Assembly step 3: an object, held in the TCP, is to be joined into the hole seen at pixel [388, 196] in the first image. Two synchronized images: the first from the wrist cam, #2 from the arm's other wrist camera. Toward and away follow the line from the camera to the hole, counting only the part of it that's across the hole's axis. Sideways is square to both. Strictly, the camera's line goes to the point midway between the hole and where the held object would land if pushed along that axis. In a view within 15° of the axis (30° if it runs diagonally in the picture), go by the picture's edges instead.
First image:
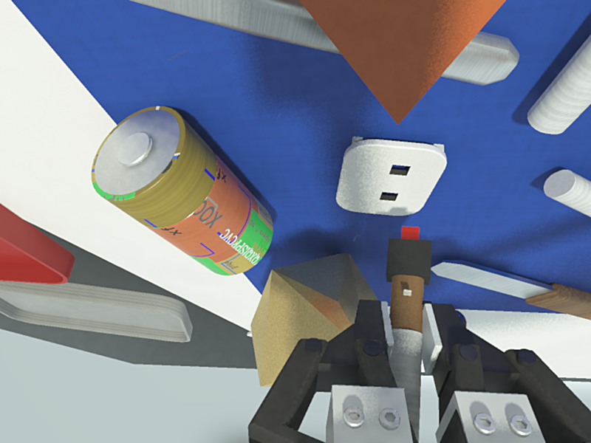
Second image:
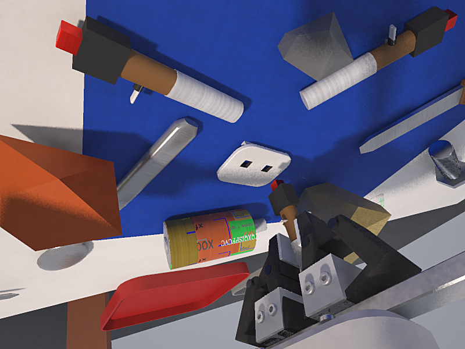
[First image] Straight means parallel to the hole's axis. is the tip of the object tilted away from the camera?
yes
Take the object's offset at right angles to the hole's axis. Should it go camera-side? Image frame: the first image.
No.
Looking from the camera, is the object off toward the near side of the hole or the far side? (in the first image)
Near side
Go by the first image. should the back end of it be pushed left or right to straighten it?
right
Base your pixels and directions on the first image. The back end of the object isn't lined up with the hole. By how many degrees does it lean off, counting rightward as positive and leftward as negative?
-3°
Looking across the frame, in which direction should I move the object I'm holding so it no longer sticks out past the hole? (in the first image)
To the left.
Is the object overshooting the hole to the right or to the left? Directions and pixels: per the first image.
right
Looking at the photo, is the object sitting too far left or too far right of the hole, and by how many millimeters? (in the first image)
Too far right, 7 mm
